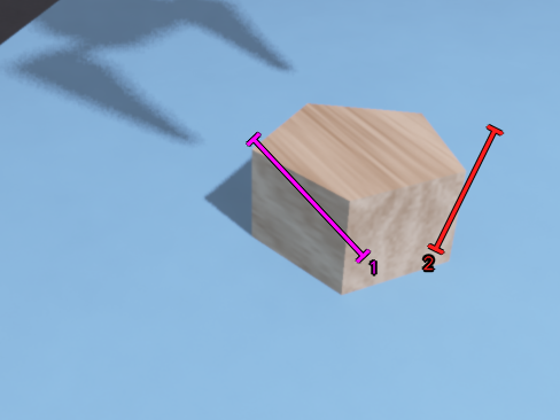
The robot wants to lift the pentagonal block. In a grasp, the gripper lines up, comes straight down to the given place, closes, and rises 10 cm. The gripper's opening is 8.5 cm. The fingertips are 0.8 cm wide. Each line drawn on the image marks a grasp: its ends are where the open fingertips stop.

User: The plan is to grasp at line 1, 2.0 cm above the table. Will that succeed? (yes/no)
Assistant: yes
